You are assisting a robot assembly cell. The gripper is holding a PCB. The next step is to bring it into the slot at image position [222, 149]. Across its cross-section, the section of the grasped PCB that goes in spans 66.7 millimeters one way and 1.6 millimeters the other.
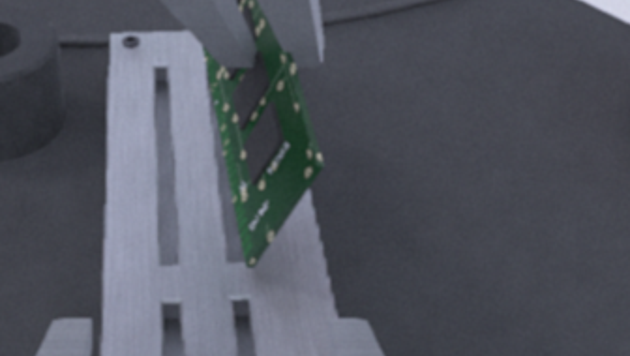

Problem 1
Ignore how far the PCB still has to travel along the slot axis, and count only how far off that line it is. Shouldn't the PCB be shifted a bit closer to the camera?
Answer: No
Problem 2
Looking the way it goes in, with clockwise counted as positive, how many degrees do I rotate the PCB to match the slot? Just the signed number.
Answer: +6
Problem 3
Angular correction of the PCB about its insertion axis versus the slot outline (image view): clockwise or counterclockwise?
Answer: clockwise
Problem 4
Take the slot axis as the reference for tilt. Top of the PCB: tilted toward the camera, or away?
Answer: Toward
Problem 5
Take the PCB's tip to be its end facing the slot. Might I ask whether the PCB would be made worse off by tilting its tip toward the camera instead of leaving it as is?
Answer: No
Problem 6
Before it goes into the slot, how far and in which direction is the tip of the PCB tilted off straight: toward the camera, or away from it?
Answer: 7° away from the camera
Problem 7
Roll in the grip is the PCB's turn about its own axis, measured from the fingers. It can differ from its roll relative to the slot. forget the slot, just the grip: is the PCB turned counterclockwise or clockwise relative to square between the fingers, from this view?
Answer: counterclockwise
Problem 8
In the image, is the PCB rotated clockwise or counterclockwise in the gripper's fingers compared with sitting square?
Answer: counterclockwise
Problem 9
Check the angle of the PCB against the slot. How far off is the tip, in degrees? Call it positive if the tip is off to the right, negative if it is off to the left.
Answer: -22°
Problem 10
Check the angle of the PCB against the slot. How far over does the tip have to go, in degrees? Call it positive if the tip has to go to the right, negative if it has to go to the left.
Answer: +22°
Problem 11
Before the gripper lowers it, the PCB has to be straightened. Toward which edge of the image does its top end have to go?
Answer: Left
